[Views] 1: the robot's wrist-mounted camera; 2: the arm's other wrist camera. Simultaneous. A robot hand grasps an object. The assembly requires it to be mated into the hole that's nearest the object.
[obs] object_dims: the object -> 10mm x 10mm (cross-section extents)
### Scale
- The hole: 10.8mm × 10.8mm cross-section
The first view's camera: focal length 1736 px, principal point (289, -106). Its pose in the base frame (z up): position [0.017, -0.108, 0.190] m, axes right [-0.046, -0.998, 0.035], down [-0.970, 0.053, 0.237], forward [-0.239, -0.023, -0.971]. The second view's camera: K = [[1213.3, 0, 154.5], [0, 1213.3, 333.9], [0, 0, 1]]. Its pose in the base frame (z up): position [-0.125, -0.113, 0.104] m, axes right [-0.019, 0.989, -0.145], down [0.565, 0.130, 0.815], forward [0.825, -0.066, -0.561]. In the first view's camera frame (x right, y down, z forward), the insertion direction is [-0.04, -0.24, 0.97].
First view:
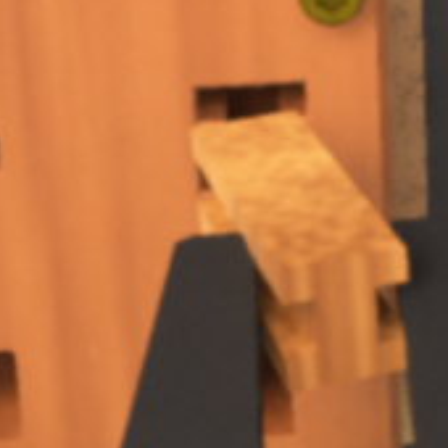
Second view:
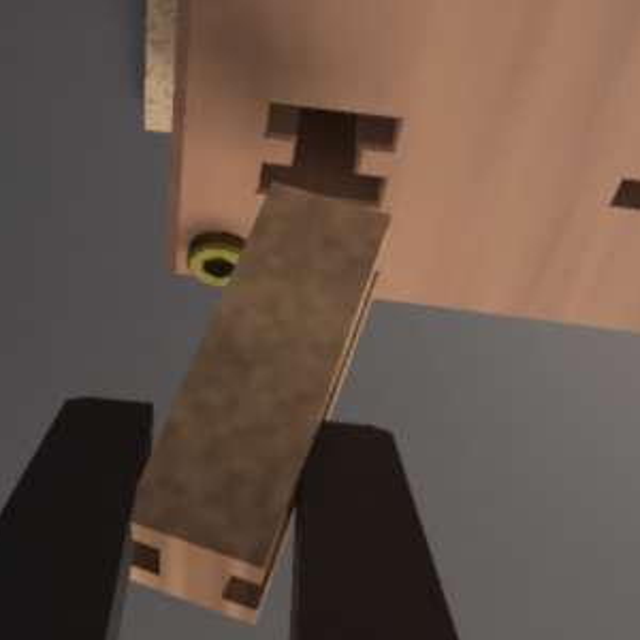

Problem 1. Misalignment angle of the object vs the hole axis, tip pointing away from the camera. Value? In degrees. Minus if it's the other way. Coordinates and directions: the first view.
1
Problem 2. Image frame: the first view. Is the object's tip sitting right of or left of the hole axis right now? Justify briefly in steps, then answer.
Tip at (247, 169), hole at (253, 138)
Gap along the axis ≈ 8.6 mm
Pushed straight in, it lands at (246, 135)
Its miss has a component of 6.8 px left
Scale that way ≈ 10.18 px/mm
Offset = 6.8 / 10.18 = 0.7 mm
Answer: left
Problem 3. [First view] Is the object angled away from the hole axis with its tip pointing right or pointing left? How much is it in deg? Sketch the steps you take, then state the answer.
Tip at (247, 169)
30 mm back along its center line: (339, 308)
If it were straight, that would be at (252, 322)
The difference has a component of 88.1 px right
At about 13.01 px/mm, that's 88.1 / 13.01 = 6.8 mm
Its back end leans asin(6.8 / 30) = 13° that way, so its tip points left
Answer: left, 13°
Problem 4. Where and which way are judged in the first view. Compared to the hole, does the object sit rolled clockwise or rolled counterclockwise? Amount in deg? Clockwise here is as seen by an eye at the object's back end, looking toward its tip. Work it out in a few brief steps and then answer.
Across its tip, its midline runs from (195, 179) to (299, 160)
Matched to the hole, that would run from (195, 177) to (299, 162)
So it's rolled about 2° counterclockwise
Answer: counterclockwise, 2°
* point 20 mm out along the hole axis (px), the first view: (257, 224)
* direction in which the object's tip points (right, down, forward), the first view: [-0.26, -0.21, 0.94]
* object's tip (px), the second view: (325, 237)
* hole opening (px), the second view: (325, 157)
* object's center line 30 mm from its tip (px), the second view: (201, 548)
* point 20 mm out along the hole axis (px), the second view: (308, 345)
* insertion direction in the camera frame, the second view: [0.14, -0.81, 0.56]
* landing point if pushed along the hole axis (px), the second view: (332, 161)
